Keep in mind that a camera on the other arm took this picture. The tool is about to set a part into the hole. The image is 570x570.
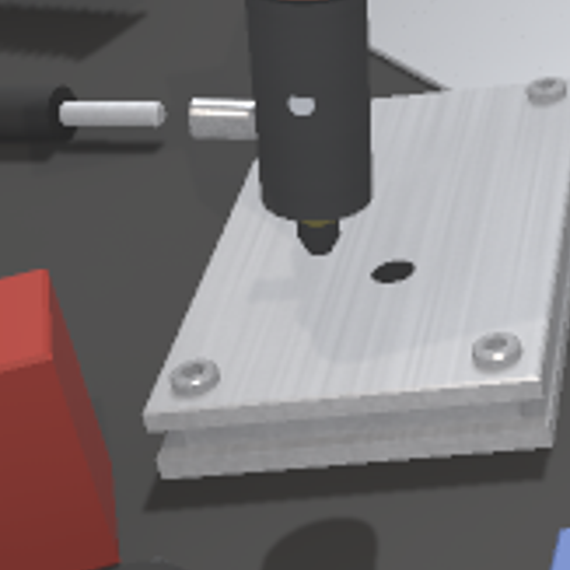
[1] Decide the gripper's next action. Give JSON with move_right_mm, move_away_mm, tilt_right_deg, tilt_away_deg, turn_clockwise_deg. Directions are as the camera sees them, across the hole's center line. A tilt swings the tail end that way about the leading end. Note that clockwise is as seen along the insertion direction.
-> {"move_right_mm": 8.1, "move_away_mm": 21.3, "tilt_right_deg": -9, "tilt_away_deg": 2, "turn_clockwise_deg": 0}
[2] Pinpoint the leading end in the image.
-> (319, 249)
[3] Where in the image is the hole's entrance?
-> (393, 271)
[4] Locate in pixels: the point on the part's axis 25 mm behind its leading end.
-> (309, 50)
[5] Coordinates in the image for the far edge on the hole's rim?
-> (390, 262)
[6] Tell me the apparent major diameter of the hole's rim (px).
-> 43 px
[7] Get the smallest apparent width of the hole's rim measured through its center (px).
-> 20 px
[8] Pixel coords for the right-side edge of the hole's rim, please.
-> (414, 267)
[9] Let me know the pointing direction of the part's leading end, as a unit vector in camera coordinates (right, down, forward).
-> [-0.04, 0.84, 0.54]
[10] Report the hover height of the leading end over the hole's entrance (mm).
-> 16.4 mm
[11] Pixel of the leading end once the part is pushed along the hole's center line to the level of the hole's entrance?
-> (349, 368)
